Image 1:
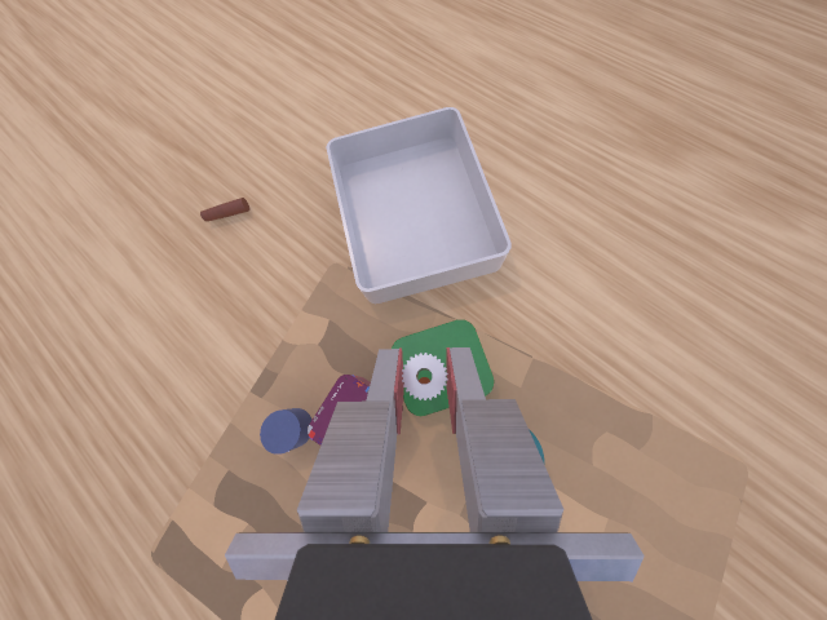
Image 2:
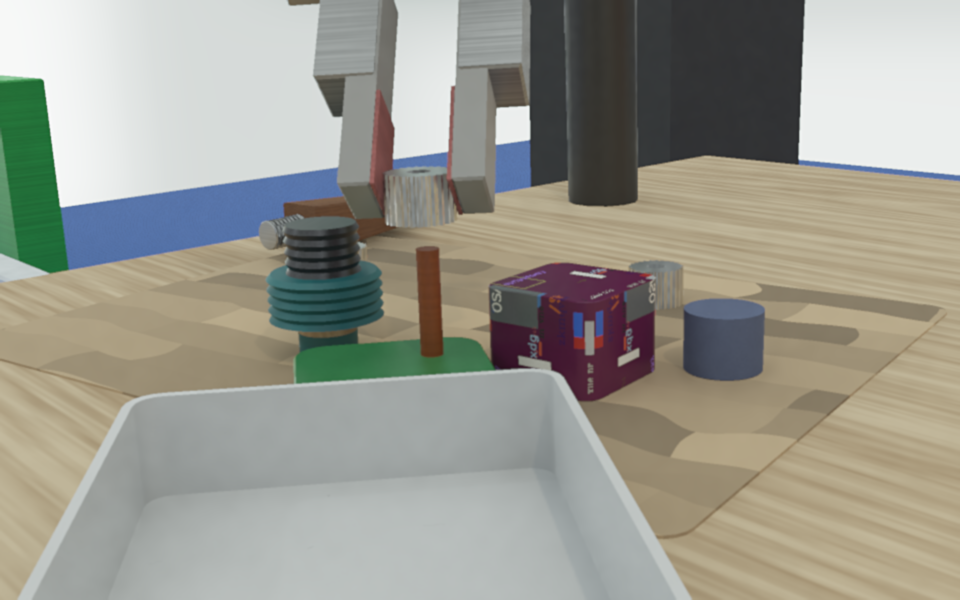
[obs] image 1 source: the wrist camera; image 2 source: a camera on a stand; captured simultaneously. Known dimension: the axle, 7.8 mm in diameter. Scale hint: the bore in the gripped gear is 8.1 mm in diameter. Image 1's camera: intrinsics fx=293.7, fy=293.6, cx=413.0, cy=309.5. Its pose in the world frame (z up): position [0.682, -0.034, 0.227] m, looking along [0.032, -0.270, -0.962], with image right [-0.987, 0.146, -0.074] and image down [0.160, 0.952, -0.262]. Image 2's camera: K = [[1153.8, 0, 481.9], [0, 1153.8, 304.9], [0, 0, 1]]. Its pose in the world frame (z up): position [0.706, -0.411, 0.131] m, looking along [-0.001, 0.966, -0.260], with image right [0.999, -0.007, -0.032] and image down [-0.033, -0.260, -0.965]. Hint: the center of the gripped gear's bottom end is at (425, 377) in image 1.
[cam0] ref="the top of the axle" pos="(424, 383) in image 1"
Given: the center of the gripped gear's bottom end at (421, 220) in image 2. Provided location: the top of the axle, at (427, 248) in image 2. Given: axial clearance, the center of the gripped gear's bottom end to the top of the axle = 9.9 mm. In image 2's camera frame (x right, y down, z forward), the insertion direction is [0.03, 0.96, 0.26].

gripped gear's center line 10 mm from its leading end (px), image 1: (424, 376)
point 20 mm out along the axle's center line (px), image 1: (422, 382)
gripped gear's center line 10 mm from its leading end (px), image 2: (419, 190)
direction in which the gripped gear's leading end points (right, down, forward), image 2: [0.04, 0.97, 0.25]
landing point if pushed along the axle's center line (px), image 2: (422, 250)
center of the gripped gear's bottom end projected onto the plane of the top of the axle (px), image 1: (425, 378)
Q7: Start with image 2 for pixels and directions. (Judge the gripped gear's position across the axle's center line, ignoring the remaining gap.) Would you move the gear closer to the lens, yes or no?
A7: No
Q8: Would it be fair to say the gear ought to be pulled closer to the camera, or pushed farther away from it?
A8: pushed
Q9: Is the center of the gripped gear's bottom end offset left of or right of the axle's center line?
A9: left
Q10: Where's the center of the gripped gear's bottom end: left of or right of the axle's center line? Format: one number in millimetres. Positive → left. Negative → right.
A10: +2
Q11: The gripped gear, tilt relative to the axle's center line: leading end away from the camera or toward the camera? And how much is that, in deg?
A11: 0°
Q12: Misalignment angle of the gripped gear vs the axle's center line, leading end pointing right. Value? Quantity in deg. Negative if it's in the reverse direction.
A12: 0
